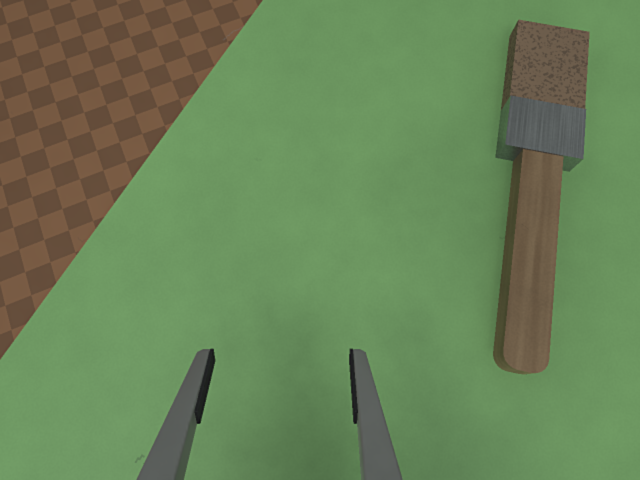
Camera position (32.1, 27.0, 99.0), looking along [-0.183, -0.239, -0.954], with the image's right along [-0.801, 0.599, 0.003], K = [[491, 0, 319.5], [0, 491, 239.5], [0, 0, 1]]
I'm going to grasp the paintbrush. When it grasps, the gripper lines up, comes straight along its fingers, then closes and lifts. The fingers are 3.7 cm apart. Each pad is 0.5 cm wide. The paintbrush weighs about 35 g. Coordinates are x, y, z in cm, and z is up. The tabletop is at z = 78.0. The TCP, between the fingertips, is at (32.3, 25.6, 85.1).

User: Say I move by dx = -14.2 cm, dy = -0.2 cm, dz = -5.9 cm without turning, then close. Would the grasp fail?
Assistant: No.
